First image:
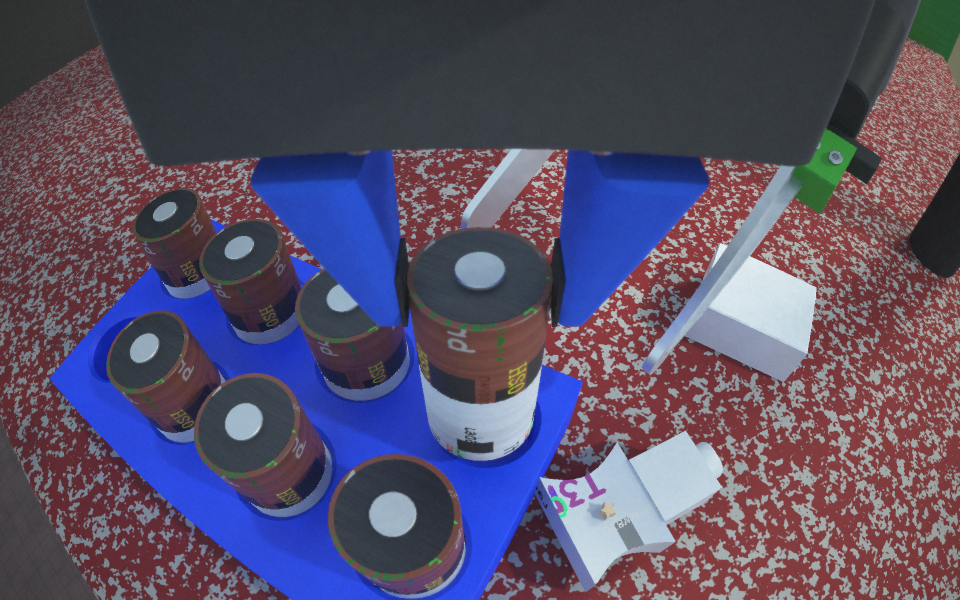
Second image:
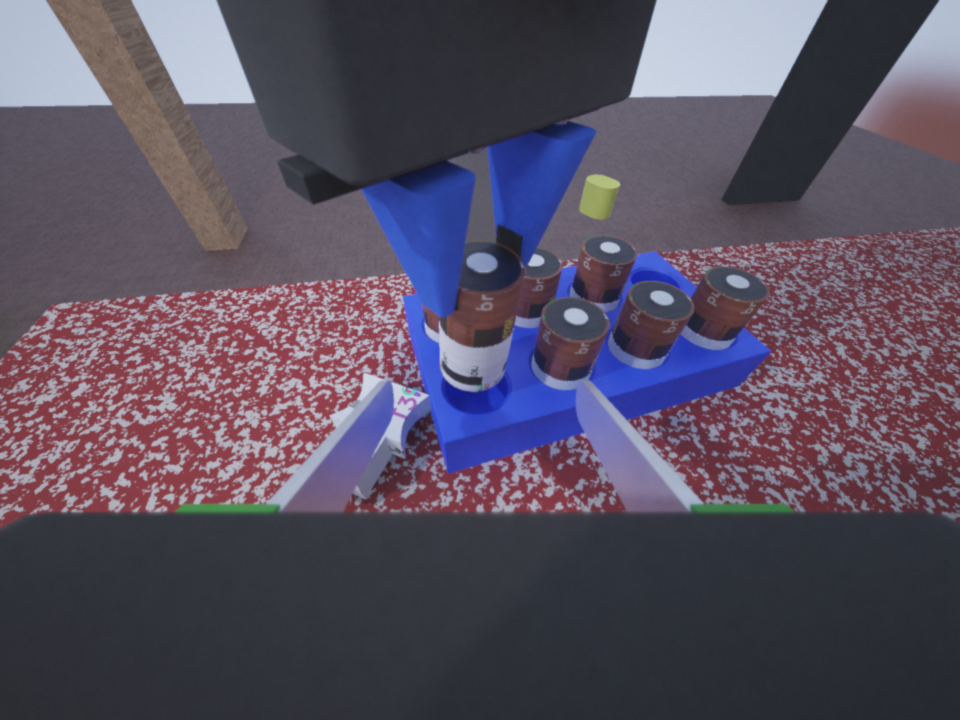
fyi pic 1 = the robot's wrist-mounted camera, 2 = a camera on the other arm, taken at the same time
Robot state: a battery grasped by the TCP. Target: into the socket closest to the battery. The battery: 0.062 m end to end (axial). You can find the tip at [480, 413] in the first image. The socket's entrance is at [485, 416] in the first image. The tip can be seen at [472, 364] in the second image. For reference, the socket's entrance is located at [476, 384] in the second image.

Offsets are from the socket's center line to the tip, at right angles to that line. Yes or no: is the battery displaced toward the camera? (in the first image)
Yes
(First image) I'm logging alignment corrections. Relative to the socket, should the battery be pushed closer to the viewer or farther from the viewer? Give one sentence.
It should be pushed farther from the viewer.
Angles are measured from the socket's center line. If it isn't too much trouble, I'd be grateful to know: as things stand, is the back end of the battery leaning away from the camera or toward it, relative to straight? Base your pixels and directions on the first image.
Away
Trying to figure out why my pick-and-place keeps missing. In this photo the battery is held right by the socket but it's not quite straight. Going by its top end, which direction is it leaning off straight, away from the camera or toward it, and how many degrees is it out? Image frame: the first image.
Away from the camera, 4.1°
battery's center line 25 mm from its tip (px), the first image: [480, 367]
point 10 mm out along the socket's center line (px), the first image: [486, 402]
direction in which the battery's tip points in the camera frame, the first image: [0.01, 0.68, 0.73]
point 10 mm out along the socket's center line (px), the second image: [476, 372]
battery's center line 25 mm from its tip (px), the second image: [475, 331]
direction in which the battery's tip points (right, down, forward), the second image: [-0.08, 0.62, 0.78]
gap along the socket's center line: 10.9 mm
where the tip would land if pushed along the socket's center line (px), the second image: [472, 378]
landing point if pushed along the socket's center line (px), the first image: [480, 428]
